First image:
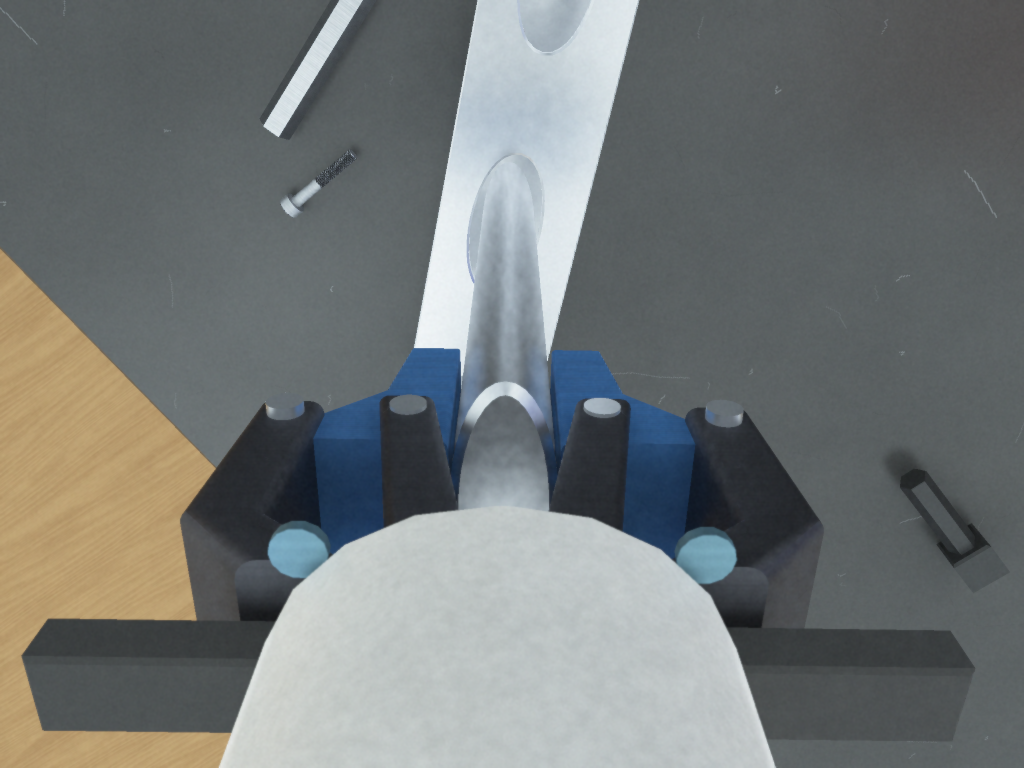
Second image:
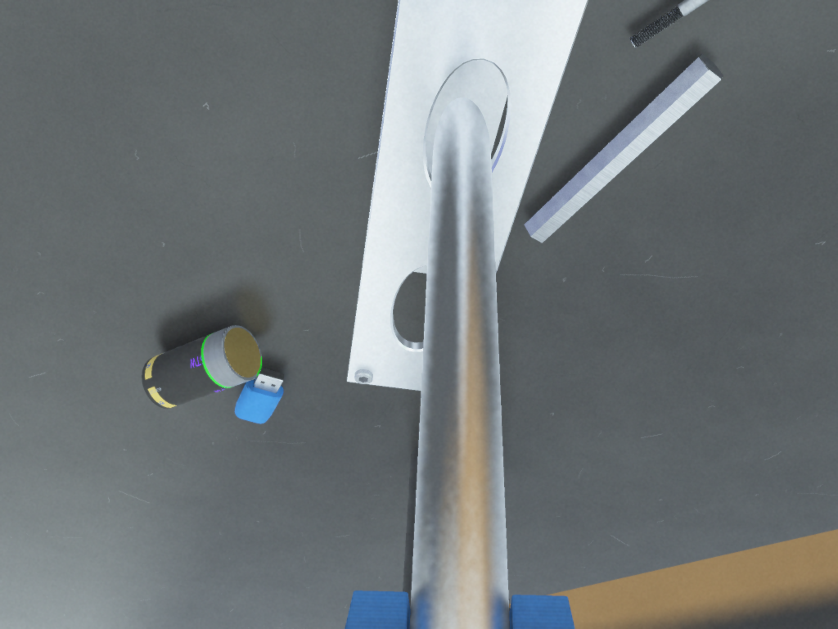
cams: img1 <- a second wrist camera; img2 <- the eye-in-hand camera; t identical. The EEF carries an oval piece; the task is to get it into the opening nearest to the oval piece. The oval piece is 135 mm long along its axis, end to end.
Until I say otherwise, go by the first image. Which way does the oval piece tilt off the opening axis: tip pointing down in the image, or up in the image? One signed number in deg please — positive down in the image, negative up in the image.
0

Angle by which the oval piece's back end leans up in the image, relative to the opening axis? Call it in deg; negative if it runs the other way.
0

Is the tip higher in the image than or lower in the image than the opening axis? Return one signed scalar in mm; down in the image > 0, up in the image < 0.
-1.9

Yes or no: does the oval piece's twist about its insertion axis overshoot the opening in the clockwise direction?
No

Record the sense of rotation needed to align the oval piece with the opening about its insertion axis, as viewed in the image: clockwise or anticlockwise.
clockwise

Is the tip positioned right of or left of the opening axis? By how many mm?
Right, 0.9 mm

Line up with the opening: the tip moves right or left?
Left
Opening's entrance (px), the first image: (505, 227)
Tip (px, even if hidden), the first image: (508, 227)
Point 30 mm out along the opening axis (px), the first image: (504, 260)
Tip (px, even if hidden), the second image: (461, 159)
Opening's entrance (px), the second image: (465, 135)
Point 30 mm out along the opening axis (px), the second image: (465, 217)
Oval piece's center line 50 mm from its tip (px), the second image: (461, 317)
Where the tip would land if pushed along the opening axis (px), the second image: (461, 142)
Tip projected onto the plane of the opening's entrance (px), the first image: (508, 220)

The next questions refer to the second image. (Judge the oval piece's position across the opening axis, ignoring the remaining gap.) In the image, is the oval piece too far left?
Yes

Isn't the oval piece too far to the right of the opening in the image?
No
